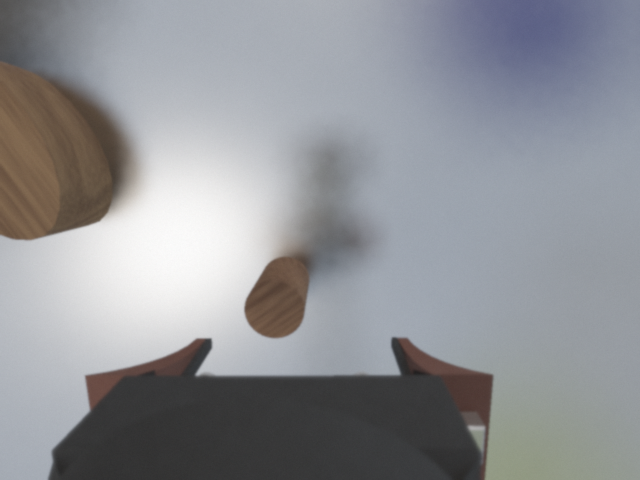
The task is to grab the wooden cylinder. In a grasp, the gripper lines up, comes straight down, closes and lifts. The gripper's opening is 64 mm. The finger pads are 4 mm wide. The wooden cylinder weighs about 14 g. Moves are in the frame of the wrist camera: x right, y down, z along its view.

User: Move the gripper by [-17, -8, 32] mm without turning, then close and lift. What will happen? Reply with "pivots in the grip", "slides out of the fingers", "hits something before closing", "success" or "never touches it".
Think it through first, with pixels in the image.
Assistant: Open fingertips: [195, 304] and [339, 303]
Their height above the table: 38 mm
Way in: clear.
The fingers overlap it by 5 mm from their tips.
Width at the pads: 26 mm
Once gripped, the pads press on it head-on.
Weight: about 14 g
Center of mass: [280, 293], 1 mm horizontally from the middle of where it's gripped
The pads can hold that.
Answer: success
